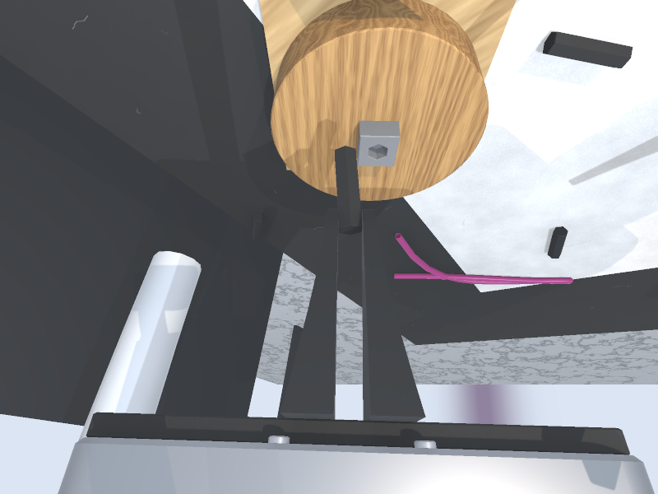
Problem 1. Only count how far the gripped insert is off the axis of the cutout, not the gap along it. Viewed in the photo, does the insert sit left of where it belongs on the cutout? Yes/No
Yes
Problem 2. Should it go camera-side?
No.
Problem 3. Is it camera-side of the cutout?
Yes.
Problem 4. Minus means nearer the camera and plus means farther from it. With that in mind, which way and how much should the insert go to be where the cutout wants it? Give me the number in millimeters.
+22 mm
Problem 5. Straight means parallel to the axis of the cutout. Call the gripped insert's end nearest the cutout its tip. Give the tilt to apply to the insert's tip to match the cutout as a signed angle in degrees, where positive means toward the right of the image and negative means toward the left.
+4°
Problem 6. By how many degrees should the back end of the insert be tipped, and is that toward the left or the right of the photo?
4°, toward the left.
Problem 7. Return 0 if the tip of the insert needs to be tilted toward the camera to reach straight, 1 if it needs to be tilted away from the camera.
1
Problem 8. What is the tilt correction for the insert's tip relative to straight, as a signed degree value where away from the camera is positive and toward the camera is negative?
+11°
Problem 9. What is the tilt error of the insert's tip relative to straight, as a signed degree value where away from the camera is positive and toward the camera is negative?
-11°
